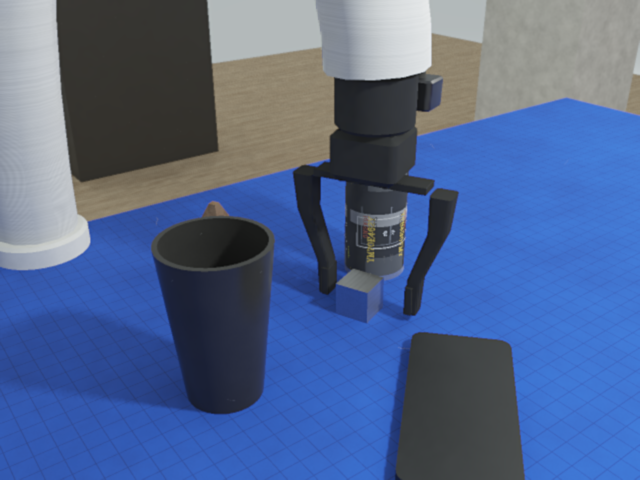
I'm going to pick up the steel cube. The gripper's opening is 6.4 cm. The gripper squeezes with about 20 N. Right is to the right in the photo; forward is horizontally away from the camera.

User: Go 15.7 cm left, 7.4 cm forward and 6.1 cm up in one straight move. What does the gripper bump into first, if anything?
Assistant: The steel cube
